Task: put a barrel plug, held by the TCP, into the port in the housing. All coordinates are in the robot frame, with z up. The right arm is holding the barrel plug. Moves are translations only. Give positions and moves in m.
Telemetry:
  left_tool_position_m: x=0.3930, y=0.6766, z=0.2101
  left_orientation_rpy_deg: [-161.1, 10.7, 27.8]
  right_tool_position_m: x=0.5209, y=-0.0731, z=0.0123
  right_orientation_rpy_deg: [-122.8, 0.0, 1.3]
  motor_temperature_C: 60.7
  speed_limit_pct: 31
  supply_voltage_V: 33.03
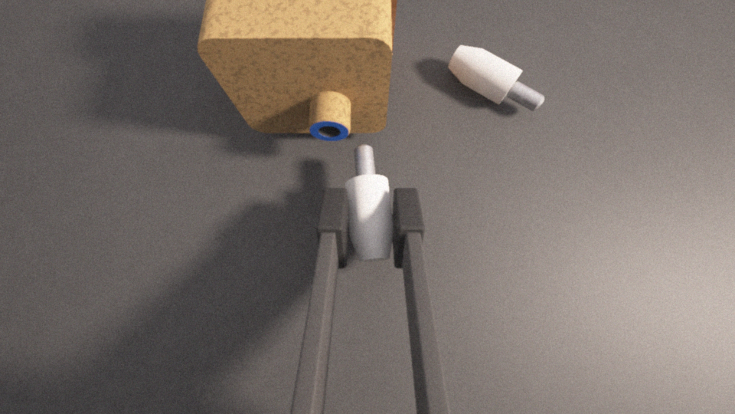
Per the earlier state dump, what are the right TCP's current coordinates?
x=0.5209, y=-0.0731, z=0.0123

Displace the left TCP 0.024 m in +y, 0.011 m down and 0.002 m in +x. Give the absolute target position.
x=0.3950, y=0.7006, z=0.1991
